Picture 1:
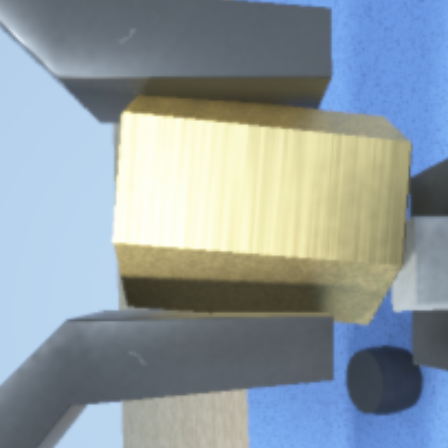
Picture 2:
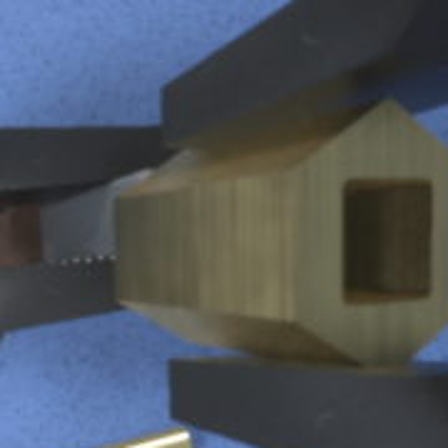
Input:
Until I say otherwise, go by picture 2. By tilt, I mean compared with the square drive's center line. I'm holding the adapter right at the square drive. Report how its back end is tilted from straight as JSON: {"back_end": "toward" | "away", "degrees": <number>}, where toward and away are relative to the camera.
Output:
{"back_end": "toward", "degrees": 4}

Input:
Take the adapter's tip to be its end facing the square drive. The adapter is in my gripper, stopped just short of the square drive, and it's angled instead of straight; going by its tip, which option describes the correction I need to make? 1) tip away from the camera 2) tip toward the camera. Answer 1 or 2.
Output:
2

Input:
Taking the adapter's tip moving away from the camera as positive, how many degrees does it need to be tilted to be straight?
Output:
-4°

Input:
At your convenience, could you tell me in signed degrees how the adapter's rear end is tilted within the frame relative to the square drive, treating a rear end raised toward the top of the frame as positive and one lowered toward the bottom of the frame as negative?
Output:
-5°

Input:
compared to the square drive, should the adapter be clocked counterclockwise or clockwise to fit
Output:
counterclockwise

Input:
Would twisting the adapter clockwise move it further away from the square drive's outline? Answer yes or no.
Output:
Yes

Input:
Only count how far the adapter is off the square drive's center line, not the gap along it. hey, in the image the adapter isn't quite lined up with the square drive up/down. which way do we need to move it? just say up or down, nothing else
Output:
up

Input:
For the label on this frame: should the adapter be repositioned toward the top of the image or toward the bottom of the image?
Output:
Top

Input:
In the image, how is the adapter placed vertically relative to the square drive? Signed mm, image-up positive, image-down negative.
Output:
-4.7 mm

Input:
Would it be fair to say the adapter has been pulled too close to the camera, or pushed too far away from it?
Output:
pulled
